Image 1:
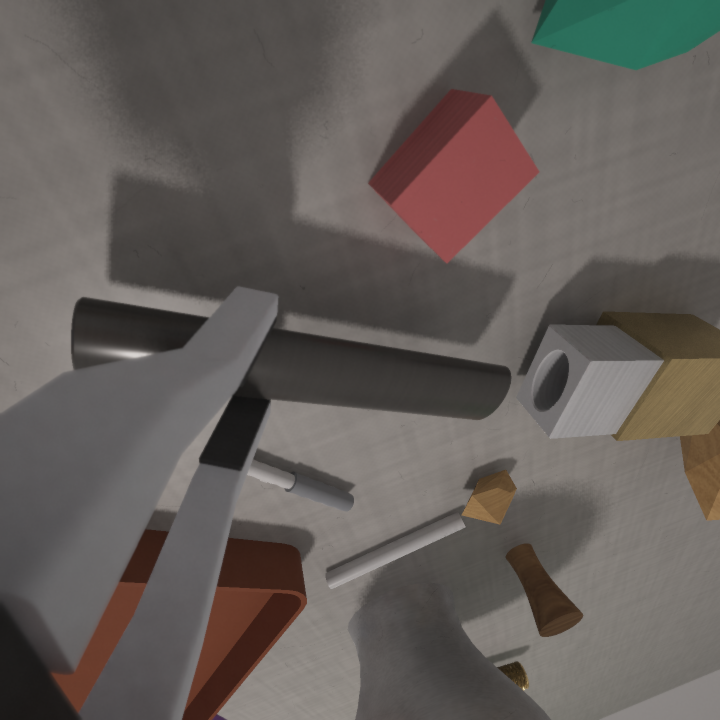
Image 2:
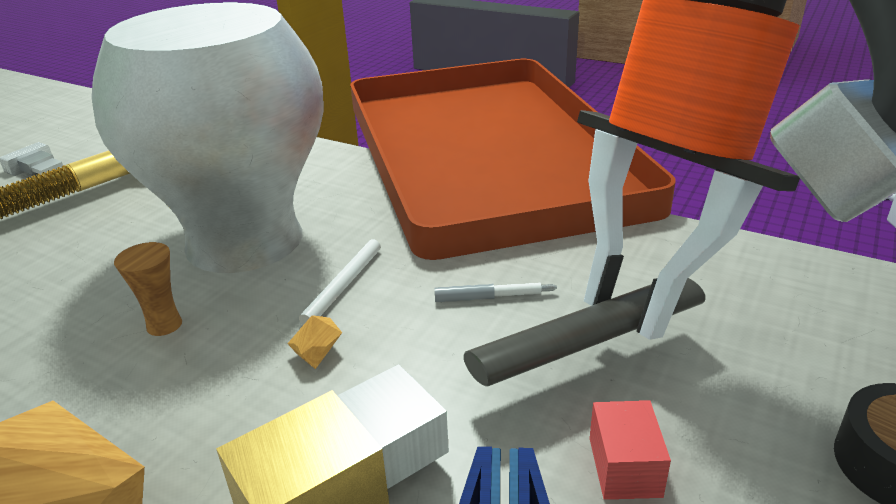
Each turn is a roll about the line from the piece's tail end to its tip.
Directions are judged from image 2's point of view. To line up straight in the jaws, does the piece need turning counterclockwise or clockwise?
Clockwise
